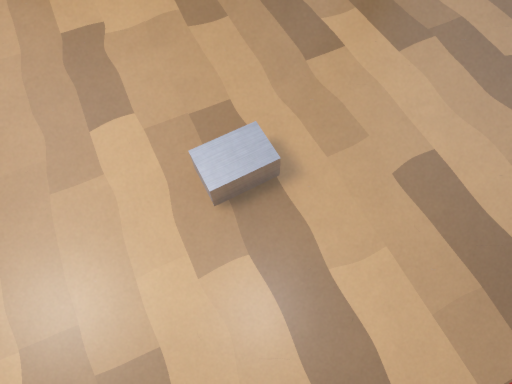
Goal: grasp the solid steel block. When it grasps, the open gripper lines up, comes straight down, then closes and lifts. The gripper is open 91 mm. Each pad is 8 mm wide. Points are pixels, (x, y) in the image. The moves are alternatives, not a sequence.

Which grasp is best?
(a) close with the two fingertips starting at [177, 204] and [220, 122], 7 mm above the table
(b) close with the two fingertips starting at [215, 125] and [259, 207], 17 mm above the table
(b)

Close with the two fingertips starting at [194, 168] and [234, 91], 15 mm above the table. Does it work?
No

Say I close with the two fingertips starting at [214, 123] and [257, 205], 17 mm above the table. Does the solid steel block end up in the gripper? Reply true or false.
true

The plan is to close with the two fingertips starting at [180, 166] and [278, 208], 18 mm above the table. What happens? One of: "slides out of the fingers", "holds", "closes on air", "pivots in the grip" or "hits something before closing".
slides out of the fingers

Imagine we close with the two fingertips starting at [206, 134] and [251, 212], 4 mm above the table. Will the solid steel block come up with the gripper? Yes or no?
Yes

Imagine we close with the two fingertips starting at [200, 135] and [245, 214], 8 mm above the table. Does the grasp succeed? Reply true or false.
true

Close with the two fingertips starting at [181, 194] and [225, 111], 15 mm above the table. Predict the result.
It slips out as the fingers close.

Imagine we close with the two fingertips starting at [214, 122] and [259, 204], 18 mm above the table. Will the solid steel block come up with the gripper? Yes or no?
Yes

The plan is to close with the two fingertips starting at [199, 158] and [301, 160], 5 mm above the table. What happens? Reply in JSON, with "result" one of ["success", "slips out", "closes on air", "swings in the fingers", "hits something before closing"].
{"result": "hits something before closing"}

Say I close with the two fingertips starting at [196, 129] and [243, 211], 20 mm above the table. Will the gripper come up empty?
No.
